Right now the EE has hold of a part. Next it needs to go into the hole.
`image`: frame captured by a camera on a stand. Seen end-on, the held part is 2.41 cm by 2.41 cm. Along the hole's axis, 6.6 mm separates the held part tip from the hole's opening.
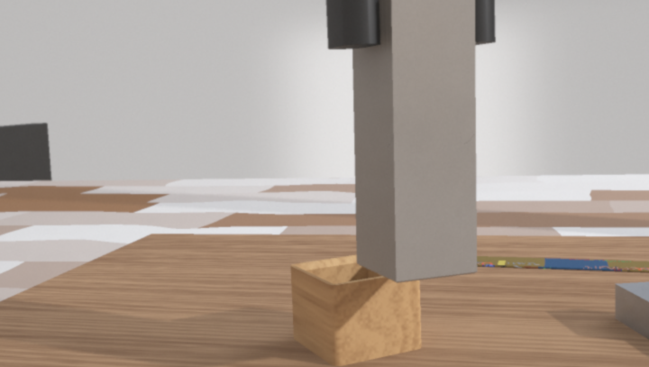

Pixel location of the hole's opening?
(353, 267)
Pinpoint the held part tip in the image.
(414, 269)
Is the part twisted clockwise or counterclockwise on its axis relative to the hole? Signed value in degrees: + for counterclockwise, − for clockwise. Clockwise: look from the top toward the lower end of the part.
-4.3
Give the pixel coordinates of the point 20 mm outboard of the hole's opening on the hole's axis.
(350, 205)
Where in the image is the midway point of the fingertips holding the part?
(412, 45)
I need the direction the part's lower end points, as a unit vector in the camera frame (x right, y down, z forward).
[0.03, 1.00, 0.08]
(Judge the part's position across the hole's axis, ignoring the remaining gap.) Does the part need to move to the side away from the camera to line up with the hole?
Yes
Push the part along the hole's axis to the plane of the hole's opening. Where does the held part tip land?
(415, 292)
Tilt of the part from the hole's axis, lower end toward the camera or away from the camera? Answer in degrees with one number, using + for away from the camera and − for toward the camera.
-0.9
